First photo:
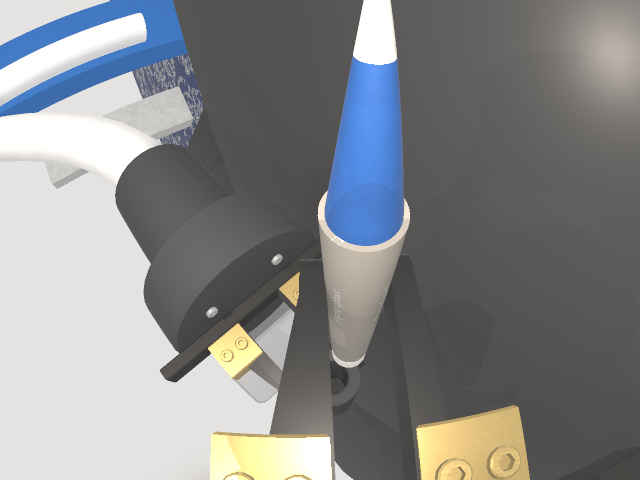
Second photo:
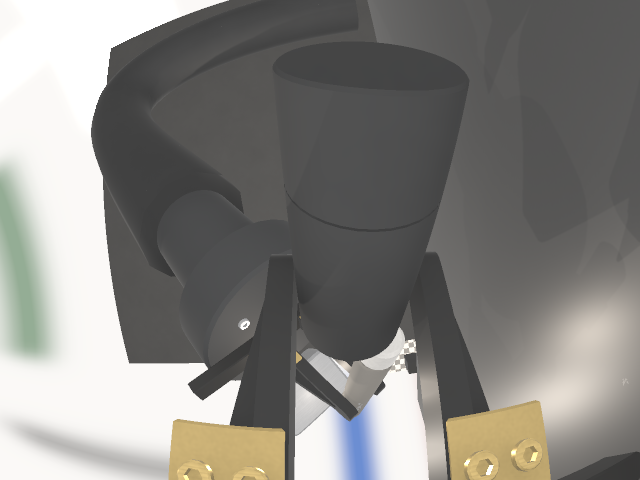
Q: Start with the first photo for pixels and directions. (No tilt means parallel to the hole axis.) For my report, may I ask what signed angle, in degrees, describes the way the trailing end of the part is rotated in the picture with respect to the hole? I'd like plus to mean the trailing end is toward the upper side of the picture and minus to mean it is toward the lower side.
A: -3°
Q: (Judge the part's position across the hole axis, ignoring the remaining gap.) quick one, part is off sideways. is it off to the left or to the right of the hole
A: to the right
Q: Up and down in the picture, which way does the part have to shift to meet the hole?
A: Down
